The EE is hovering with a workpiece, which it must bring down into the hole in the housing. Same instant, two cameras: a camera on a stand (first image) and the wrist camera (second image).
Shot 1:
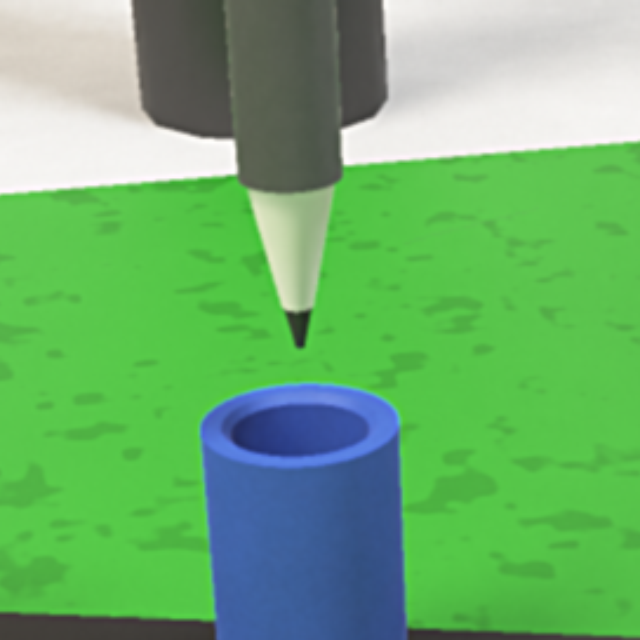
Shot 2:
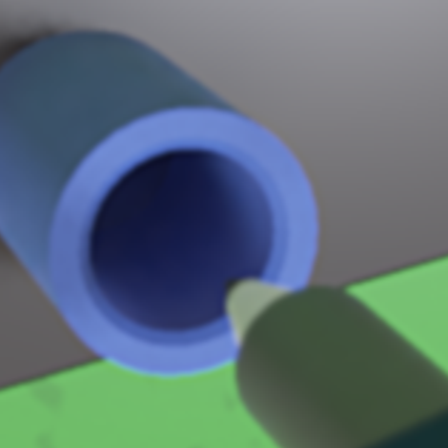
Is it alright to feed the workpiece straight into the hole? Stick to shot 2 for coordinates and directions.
Yes. It's lined up and straight, so guide it straight in.
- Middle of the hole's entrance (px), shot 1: (299, 423)
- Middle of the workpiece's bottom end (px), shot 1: (300, 347)
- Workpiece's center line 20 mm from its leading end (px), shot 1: (289, 156)
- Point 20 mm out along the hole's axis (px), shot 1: (288, 240)
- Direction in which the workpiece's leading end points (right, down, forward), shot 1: [0.00, 0.88, 0.47]
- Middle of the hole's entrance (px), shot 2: (186, 242)
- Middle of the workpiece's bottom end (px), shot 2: (231, 284)
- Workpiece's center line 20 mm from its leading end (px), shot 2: (321, 372)
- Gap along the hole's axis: 9.0 mm
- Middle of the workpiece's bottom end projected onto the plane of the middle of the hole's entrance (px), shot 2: (197, 251)
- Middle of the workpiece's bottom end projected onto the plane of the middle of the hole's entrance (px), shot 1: (304, 427)
